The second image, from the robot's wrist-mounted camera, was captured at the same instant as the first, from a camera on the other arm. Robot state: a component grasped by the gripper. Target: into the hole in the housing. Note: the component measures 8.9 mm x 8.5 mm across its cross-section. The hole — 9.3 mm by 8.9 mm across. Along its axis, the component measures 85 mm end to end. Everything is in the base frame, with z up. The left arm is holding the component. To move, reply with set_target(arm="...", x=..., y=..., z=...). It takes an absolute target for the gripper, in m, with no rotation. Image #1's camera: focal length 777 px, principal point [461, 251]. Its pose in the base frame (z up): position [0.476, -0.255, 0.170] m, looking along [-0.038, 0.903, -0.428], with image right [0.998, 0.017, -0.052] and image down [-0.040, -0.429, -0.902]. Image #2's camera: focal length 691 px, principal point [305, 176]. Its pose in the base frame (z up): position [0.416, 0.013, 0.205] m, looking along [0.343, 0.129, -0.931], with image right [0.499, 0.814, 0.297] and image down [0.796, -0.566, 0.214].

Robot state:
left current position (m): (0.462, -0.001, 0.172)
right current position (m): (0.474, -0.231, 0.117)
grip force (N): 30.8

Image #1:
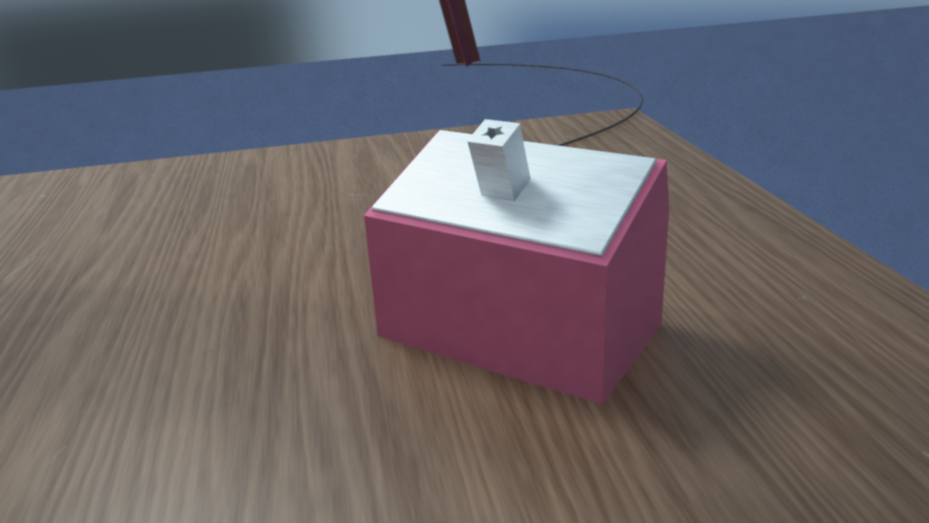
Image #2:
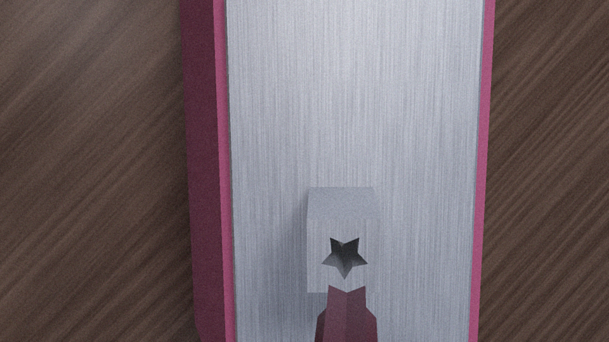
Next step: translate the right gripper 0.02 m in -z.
set_target(arm="right", x=0.474, y=-0.231, z=0.097)
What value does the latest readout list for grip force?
30.8 N
